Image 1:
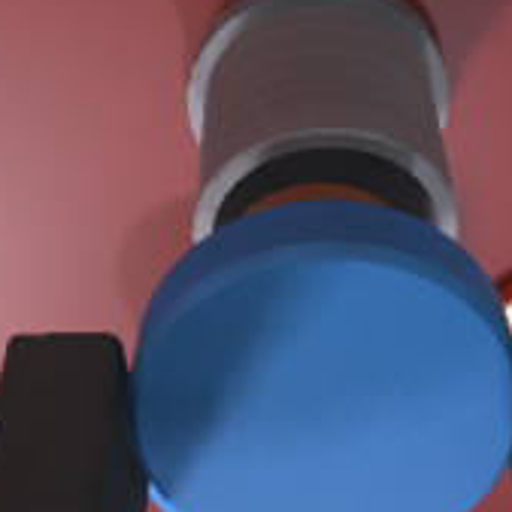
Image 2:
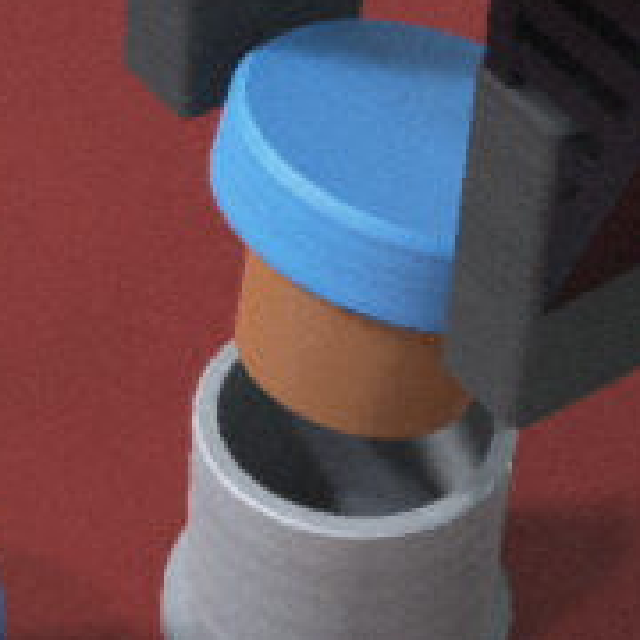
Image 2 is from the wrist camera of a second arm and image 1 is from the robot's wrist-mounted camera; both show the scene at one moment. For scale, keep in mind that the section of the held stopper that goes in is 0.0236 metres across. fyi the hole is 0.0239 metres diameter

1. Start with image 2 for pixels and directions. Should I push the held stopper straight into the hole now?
Not yet. Tilt the held stopper's back end 11 degrees to the left and 9 degrees nearer to the camera, pivoting on its leading end. Move the held stopper 0.5 mm to the right and 0.8 mm nearer to the camera. Then push it straight in.
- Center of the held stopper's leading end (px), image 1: (319, 278)
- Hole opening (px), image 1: (326, 239)
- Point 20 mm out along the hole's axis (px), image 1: (334, 387)
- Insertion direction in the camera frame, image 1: [-0.02, -0.62, 0.78]
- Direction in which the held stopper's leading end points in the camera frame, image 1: [-0.01, -0.41, 0.91]
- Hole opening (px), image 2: (355, 414)
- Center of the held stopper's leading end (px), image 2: (354, 359)
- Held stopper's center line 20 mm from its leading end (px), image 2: (418, 167)
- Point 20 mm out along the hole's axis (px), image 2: (372, 244)
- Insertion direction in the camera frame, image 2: [-0.03, 0.67, 0.74]
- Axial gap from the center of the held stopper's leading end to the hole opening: 5.9 mm
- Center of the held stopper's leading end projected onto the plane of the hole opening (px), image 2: (349, 407)
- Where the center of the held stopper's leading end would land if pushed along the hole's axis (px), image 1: (317, 238)
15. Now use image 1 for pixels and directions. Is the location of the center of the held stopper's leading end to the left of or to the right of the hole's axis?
Left
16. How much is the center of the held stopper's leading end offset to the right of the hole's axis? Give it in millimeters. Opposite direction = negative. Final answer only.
-0.9
